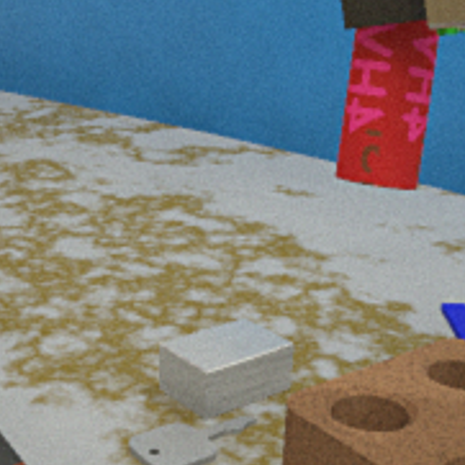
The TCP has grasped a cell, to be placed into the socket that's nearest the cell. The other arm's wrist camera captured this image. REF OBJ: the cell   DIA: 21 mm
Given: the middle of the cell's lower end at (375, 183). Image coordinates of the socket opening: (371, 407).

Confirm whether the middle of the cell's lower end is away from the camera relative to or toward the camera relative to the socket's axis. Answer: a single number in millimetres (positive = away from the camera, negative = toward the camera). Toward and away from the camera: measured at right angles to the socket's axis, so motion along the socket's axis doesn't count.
-1.9

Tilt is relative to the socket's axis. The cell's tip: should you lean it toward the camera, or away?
away

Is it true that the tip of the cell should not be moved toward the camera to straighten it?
Yes

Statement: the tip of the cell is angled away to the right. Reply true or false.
false

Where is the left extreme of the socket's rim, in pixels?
(331, 402)

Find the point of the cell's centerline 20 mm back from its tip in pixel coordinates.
(387, 105)

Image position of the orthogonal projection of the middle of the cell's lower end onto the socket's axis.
(397, 184)

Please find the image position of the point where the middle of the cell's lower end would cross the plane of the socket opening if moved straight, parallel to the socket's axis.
(351, 408)

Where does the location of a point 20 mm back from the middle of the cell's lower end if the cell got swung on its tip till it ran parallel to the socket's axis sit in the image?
(382, 106)

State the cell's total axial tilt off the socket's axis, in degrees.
11
